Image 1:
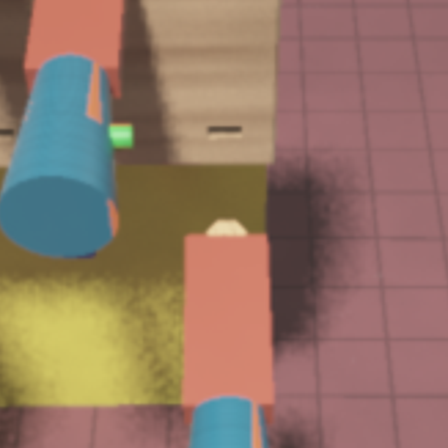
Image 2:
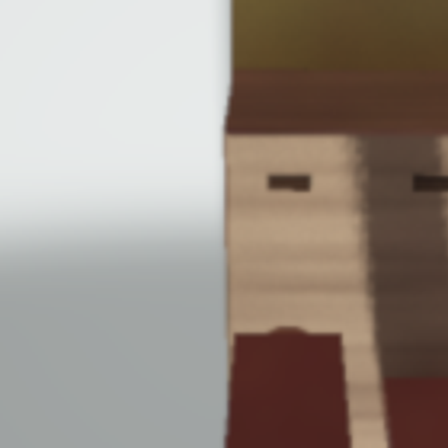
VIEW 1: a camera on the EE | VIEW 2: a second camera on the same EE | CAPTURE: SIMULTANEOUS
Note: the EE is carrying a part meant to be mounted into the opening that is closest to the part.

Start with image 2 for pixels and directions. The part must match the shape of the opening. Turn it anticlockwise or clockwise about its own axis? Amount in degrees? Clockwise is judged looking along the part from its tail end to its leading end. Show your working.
Across its leading end, its midline runs from [277, 330] to [298, 330]
Matched to the opening, that would run from [277, 330] to [298, 330]
So it's rolled about 0°
Final answer: 0°

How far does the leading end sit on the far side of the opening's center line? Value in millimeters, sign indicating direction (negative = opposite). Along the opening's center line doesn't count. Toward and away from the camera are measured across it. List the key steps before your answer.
Image 2: leading end at [287, 330], opening at [288, 182]
Image 1: leading end at [226, 223], opening at [224, 132]
Let g be the gap along the axis, d the offset away from image 2's camera, and s the offset to the right in image 2
s ≈ 0.0 mm
In image 2 it looks 17.1 mm out along the axis: 0.37 g + 0.93 d = 17.1
In image 1 it looks 13.2 mm out along the axis: 0.62 g - 0.78 d = 13.2
Solving: g = 29.6 mm, d = 6.6 mm
Final answer: 6.6
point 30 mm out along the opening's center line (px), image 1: [226, 255]
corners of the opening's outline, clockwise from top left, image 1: [207, 126], [242, 126], [242, 137], [207, 138]
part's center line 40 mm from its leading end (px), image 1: [228, 438]
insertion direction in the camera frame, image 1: [-0.01, -0.84, 0.55]
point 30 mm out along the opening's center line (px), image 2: [288, 281]
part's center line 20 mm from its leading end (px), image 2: [287, 424]
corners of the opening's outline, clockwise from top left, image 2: [266, 174], [311, 174], [311, 191], [266, 191]
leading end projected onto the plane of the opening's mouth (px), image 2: [288, 226]
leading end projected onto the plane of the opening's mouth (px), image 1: [224, 100]

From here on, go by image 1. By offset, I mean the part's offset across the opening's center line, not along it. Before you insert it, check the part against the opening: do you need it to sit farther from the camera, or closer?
Farther

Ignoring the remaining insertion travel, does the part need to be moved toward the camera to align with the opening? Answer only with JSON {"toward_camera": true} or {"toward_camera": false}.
{"toward_camera": false}
